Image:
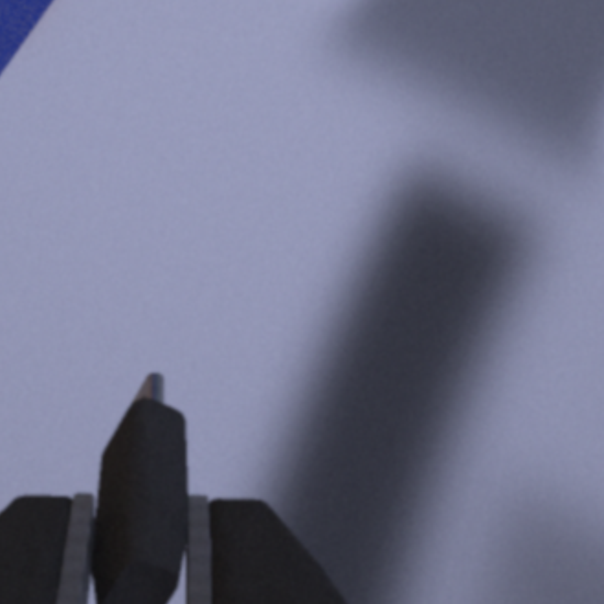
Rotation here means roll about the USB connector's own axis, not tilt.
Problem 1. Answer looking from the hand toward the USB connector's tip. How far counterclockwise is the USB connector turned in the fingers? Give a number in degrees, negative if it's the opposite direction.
-26

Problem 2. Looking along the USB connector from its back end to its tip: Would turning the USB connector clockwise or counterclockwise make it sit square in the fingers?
Counterclockwise
